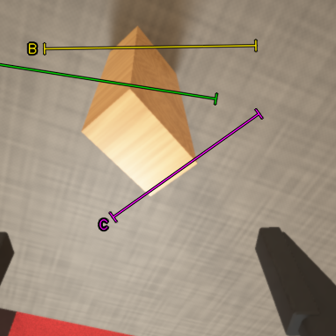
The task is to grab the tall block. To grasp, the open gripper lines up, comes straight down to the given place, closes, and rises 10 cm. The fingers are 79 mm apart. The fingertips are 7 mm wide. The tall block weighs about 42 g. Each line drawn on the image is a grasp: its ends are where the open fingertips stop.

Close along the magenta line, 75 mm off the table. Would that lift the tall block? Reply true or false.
false
